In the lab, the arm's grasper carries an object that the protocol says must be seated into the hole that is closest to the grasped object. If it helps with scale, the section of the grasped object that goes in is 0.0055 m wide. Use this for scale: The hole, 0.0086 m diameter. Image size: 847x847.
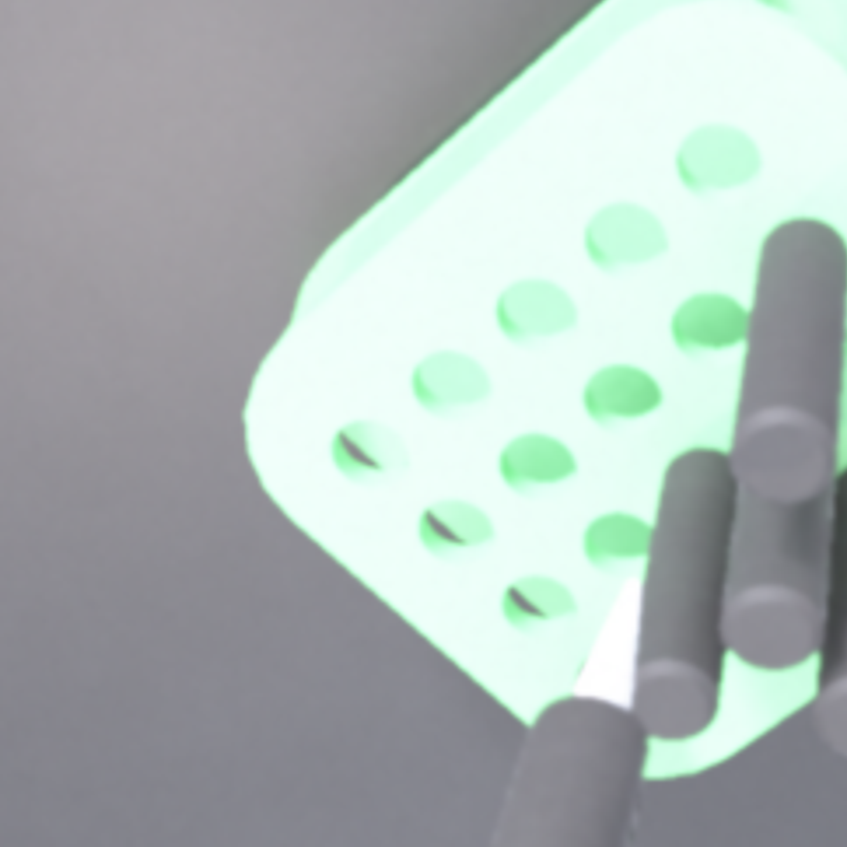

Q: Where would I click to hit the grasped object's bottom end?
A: (634, 586)

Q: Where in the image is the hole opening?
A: (712, 329)

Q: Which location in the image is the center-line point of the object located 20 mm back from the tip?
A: (594, 724)

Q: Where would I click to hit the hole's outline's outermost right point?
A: (752, 337)

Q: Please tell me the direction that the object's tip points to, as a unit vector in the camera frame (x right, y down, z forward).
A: [0.09, -0.57, 0.82]

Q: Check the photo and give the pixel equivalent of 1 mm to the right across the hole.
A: 9.7

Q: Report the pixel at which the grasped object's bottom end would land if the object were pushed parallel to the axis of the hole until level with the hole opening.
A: (686, 324)

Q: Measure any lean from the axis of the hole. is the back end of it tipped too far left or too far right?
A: left

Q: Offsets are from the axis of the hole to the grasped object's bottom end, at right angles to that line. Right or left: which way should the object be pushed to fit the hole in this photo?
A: It should be pushed to the right.

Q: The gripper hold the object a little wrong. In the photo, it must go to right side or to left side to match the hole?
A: Right side
